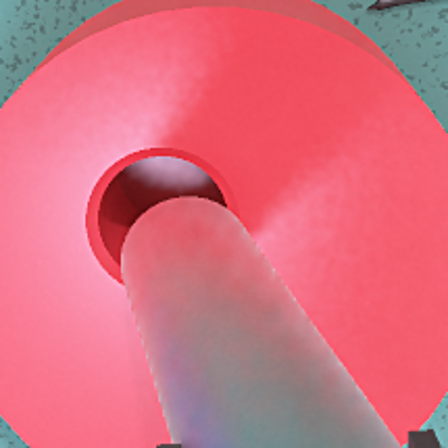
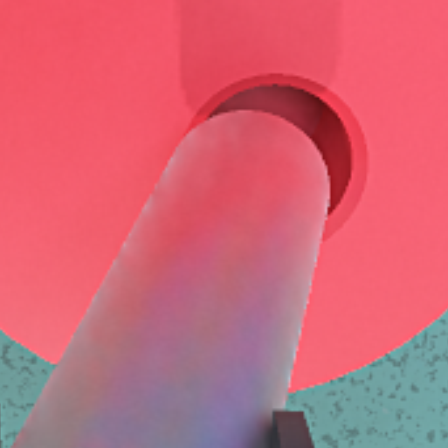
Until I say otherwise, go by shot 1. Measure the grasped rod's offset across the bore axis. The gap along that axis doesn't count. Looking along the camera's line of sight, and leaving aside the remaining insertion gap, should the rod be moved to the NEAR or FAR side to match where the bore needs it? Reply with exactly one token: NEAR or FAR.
NEAR

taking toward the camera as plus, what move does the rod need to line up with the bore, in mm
+0.8 mm

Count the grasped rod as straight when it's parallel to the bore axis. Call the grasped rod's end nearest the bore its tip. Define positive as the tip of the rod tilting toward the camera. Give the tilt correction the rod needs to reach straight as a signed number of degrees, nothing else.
3

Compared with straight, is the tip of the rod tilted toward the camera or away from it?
The tip is tilted 3° away from the camera.

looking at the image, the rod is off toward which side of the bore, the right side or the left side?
the right side

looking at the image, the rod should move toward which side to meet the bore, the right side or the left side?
the left side

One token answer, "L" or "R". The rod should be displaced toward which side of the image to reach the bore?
L

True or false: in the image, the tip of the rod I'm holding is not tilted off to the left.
False

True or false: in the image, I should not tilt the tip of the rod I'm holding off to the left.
True

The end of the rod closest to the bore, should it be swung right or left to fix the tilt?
It should be swung right.
